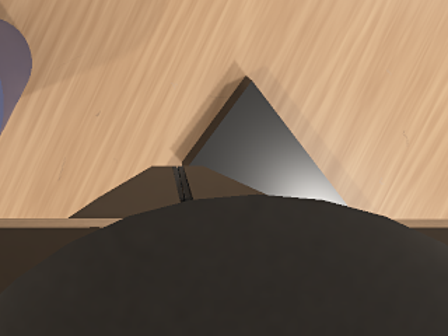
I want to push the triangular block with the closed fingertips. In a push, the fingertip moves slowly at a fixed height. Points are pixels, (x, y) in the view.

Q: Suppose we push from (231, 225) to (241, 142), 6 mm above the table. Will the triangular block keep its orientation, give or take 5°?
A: No.
